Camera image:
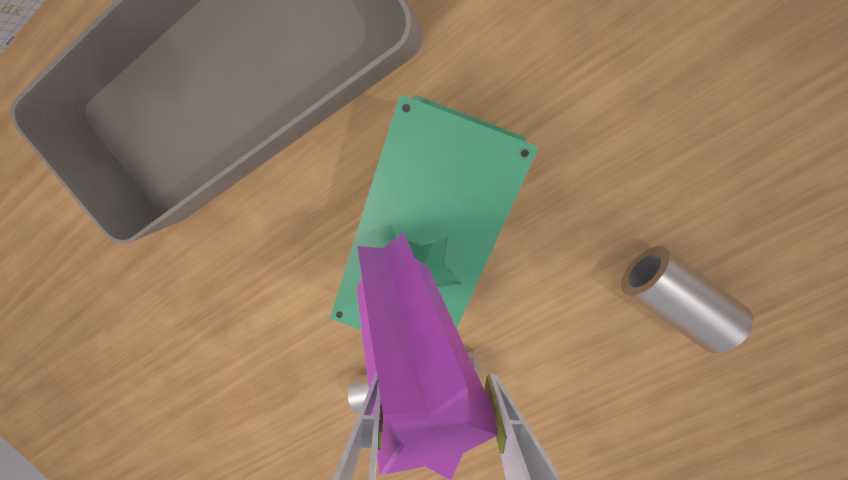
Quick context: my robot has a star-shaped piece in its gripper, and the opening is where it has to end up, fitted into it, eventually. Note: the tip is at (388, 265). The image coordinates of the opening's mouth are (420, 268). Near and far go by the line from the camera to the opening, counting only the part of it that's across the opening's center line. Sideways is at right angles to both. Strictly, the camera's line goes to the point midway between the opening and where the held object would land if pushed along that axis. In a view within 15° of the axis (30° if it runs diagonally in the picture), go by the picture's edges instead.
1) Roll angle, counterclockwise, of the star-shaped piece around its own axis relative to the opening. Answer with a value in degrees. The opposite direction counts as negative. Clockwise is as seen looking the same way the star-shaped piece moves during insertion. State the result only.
15

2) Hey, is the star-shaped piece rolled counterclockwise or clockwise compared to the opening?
counterclockwise
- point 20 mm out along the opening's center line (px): (415, 281)
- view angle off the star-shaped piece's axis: 29°
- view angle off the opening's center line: 24°
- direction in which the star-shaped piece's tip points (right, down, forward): [-0.20, -0.42, 0.88]
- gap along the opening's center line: 13.3 mm
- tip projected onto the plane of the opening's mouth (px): (393, 257)
